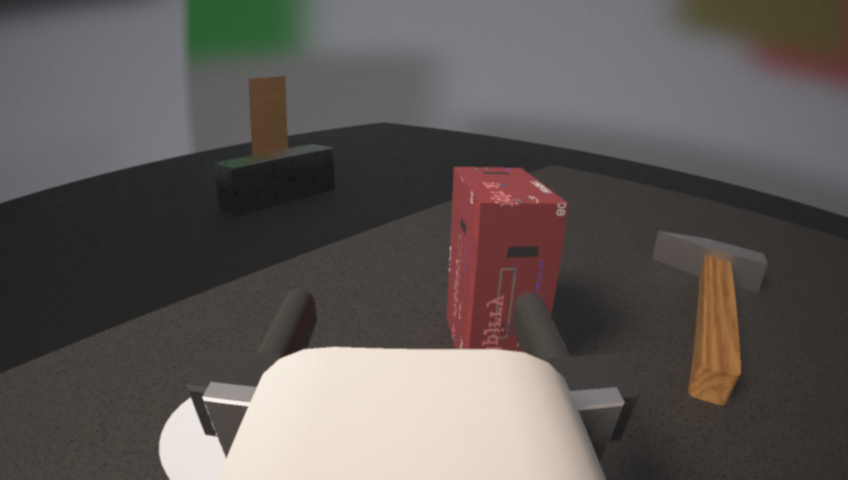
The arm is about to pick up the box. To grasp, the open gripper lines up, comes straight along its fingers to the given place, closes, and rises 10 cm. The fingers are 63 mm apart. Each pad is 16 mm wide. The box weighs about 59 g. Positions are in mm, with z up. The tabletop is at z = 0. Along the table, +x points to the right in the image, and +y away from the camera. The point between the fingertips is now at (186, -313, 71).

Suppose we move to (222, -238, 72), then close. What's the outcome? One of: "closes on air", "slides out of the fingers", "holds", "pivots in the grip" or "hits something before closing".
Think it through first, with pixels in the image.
Open fingertips: (428, 228) and (556, 230)
Their height above the table: 72 mm
Way in: clear.
The fingers overlap it by 29 mm from their tips.
Width at the pads: 38 mm
Once gripped, the pads press on it head-on.
Weight: about 59 g
Center of mass: (496, 271)
The pads can hold that.
Answer: holds
